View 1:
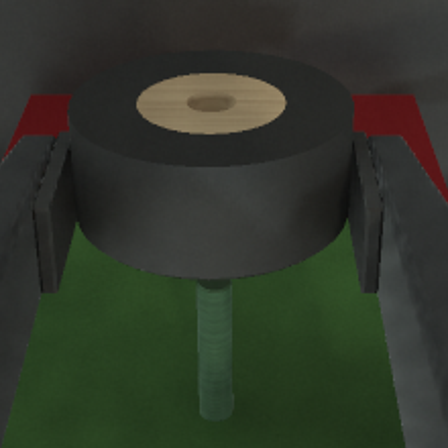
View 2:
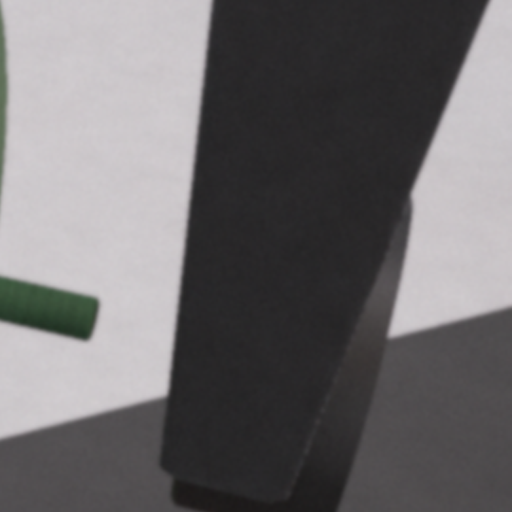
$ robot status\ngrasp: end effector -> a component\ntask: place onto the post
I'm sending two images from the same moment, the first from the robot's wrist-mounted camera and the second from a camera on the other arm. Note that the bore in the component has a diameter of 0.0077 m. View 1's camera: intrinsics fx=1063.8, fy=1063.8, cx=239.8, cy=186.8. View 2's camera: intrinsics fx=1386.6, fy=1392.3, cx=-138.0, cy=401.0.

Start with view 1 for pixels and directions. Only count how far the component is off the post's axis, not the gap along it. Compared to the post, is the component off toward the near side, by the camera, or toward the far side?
Toward the near side, 1.4 mm.
